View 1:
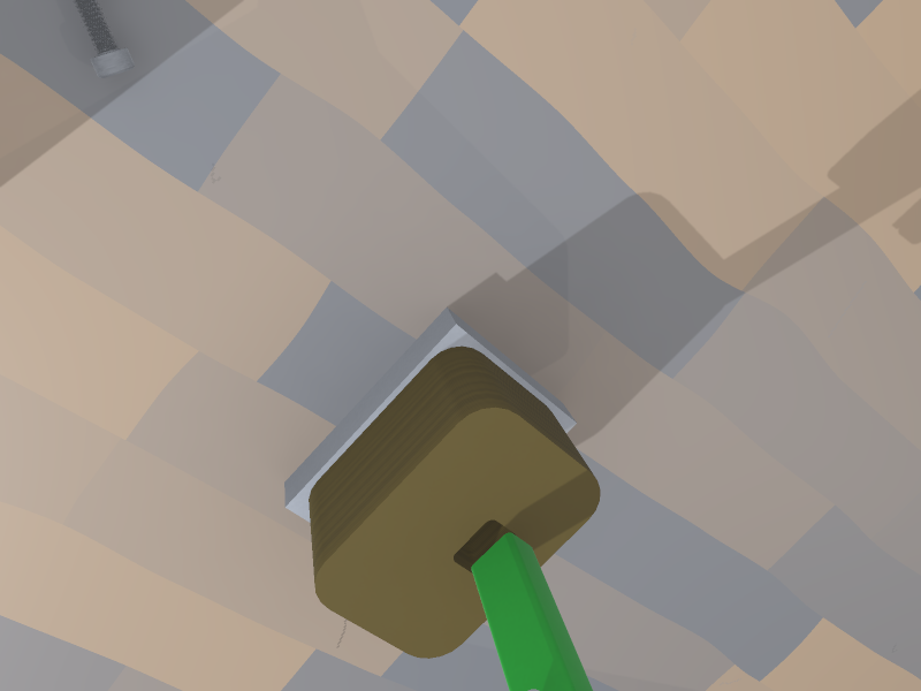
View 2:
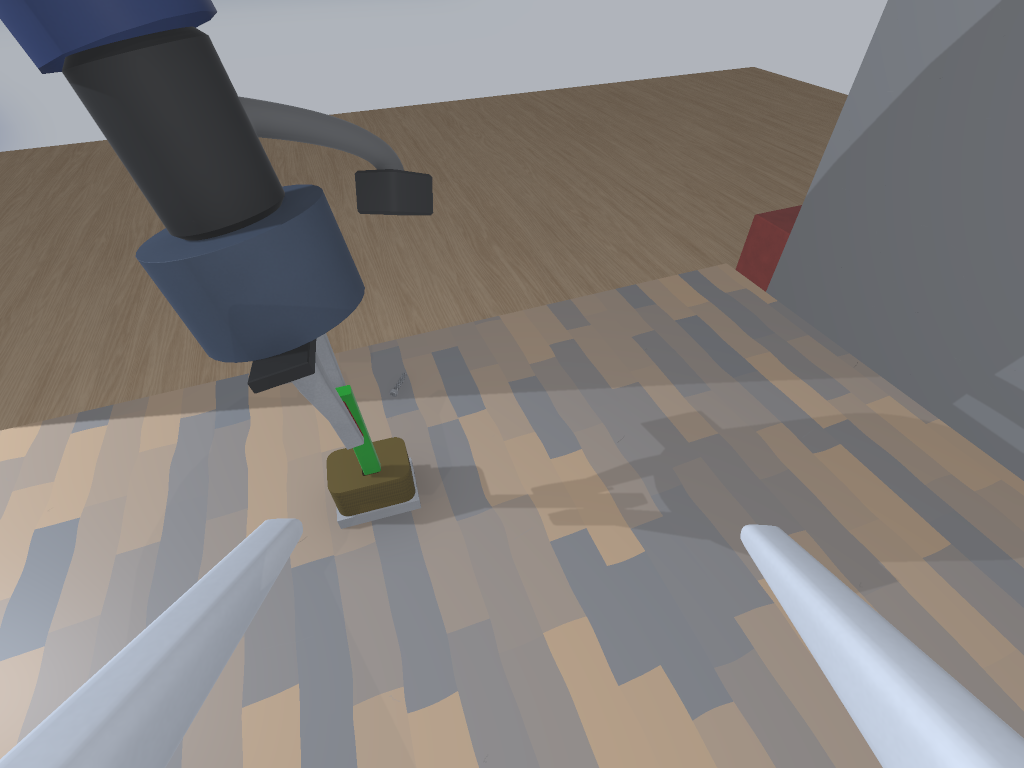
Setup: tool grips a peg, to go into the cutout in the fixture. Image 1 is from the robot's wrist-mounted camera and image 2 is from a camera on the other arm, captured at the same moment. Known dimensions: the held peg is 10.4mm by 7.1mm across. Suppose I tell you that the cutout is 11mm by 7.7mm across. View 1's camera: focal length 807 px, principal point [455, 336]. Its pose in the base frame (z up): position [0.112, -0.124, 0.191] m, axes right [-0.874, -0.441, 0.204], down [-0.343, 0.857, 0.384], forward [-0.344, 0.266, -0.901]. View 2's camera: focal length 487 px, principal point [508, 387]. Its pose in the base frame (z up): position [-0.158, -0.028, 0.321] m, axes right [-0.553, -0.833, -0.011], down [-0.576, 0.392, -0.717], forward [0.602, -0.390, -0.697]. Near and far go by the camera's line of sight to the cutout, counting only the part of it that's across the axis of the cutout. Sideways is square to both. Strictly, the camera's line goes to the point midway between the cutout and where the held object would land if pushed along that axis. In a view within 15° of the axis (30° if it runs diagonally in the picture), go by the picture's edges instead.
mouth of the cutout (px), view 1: [485, 548]
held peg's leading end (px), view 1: [501, 558]
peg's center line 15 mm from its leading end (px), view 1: [524, 619]
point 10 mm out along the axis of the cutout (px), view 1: [499, 584]
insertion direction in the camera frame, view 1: [-0.20, -0.38, 0.90]
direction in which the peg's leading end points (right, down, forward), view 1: [-0.19, -0.41, 0.89]
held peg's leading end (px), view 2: [372, 468]
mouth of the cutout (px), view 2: [370, 469]
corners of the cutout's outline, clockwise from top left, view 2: [361, 466], [379, 462], [380, 472], [362, 476]
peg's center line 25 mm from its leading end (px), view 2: [362, 443]
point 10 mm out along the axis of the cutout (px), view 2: [367, 459]
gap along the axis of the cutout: 2.9 mm
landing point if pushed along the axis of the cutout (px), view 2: [373, 471]
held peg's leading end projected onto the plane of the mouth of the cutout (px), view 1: [497, 548]
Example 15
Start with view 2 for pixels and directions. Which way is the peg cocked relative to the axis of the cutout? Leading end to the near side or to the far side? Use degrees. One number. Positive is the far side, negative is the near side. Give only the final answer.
0
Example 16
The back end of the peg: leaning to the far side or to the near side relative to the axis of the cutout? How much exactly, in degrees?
0°
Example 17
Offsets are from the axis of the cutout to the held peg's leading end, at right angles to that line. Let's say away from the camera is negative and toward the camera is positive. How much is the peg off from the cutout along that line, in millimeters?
+2.3 mm
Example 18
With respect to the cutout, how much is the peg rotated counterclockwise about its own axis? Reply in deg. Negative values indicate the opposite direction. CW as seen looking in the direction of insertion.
0
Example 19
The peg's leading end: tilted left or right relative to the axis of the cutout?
right
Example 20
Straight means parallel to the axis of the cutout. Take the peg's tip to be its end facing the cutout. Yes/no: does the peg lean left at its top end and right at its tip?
yes
